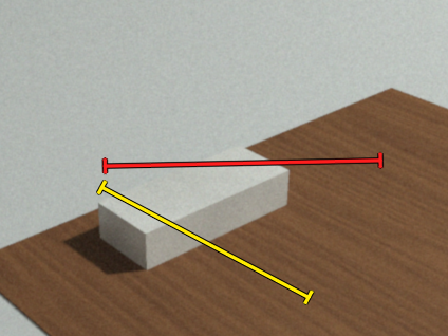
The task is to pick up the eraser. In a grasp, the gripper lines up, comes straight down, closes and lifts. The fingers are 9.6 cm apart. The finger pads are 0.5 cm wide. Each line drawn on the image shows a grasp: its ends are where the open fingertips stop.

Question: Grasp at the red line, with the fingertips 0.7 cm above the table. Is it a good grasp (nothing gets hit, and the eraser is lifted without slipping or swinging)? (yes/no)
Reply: no
